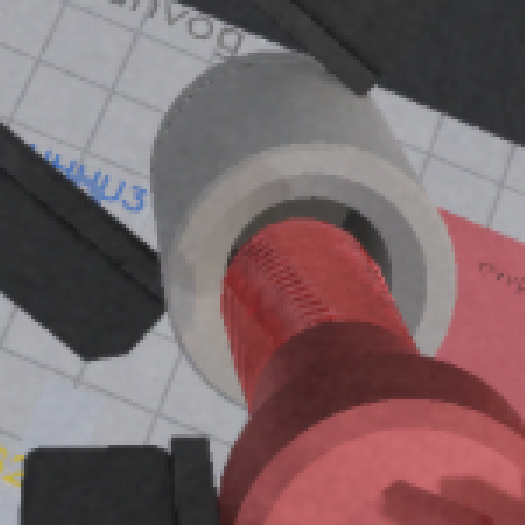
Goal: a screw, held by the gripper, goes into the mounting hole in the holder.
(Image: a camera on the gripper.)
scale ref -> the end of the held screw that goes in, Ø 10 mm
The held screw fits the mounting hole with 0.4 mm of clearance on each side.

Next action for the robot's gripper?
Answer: Move the screw 0.8 mm to the right and 2.0 mm away from the viewer. Then slide it straight in.
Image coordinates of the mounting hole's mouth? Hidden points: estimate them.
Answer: (311, 286)
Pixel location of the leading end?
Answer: (300, 295)
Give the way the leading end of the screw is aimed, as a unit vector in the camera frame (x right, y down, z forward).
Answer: [-0.02, -0.23, 0.97]
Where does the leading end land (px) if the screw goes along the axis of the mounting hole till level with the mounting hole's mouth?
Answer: (290, 262)
